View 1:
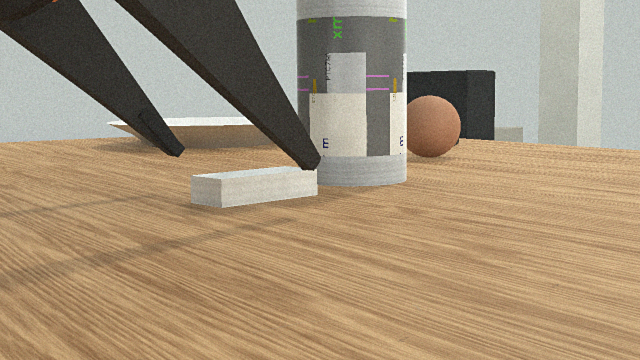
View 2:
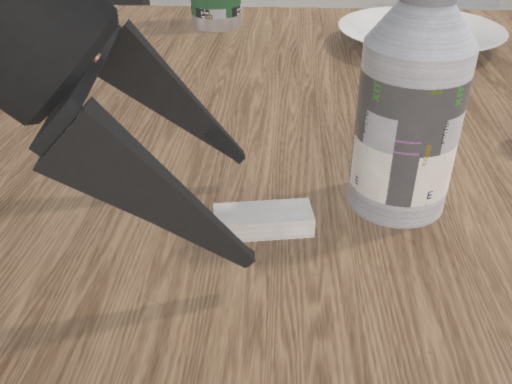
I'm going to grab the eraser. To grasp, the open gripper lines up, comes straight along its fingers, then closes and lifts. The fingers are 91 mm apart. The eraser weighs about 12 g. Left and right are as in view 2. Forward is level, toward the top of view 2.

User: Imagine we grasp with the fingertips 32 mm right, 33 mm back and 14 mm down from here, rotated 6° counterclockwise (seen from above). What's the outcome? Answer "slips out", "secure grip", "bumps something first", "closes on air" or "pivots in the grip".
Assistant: bumps something first
